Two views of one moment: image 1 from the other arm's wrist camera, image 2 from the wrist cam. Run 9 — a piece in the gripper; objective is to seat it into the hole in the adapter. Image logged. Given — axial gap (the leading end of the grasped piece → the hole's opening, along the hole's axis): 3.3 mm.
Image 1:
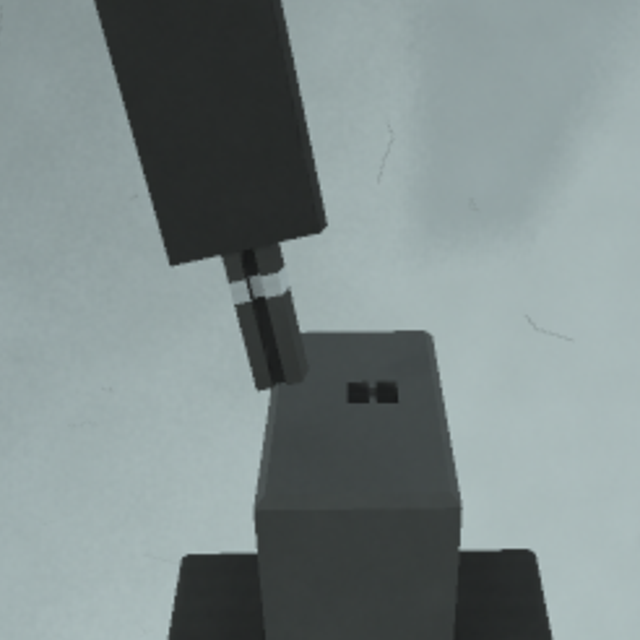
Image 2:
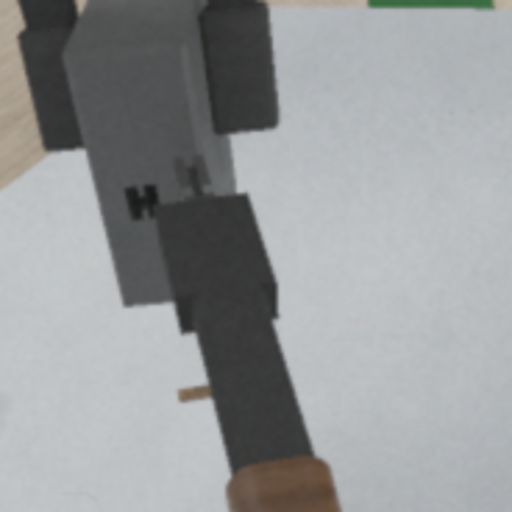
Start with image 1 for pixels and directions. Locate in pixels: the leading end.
(283, 381)
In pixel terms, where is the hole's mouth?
(372, 392)
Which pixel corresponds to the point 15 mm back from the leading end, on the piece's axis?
(235, 186)
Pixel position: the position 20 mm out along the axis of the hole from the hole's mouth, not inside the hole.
(372, 146)
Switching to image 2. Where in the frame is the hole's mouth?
(143, 202)
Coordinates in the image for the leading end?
(189, 170)
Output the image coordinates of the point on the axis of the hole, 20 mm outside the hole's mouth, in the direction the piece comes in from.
(127, 270)
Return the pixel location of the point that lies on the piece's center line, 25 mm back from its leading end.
(222, 288)
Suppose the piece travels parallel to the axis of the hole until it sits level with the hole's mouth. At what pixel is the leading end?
(191, 161)
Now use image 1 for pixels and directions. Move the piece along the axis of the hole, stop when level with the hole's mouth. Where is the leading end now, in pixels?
(285, 417)
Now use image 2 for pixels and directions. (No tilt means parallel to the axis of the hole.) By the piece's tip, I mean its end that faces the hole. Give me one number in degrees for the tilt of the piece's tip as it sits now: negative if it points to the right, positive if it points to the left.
+15°
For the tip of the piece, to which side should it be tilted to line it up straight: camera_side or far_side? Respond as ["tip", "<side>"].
["tip", "far_side"]
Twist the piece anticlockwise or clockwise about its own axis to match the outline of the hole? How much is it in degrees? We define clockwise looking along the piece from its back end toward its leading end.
4° anticlockwise
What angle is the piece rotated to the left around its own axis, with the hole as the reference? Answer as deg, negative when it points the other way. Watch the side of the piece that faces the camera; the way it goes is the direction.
-4
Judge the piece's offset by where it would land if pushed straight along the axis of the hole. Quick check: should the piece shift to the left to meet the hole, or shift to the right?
It should shift to the left.
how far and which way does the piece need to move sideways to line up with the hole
5.1 mm left
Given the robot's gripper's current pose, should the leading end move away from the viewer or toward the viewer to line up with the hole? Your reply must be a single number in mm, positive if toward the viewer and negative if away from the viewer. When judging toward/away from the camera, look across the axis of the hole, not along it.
-7.3
